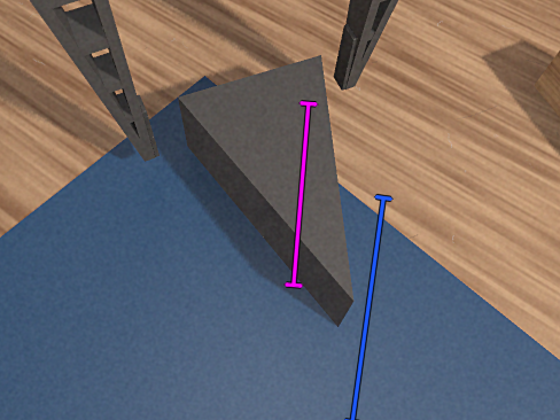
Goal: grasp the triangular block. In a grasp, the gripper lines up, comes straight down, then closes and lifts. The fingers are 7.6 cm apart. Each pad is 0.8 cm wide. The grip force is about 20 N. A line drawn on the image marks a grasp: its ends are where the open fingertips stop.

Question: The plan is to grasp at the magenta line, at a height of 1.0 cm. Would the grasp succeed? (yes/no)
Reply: no
